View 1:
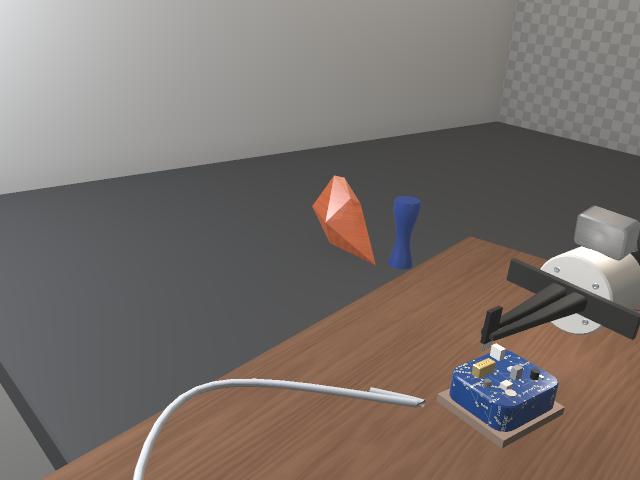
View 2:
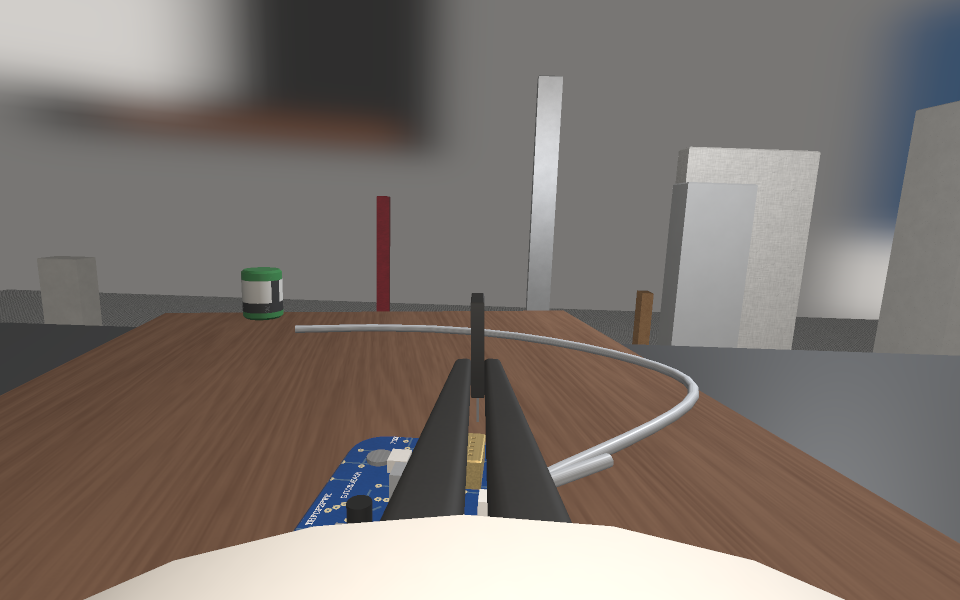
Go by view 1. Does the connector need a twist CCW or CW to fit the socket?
It needs a 4° twist CW.

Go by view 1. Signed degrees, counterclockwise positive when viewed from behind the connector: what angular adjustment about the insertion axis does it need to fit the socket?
-4

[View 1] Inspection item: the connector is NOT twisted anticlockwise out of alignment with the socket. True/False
False

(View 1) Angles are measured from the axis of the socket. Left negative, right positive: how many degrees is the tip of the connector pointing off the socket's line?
-2°

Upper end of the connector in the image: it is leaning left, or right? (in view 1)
right

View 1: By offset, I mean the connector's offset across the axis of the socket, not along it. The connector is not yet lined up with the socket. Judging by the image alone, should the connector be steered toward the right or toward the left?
Toward the right

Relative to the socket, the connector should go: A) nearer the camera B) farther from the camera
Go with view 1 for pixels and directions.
A

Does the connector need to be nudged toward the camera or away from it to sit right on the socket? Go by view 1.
Toward it

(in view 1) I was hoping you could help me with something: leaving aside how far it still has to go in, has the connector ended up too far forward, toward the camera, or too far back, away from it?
back
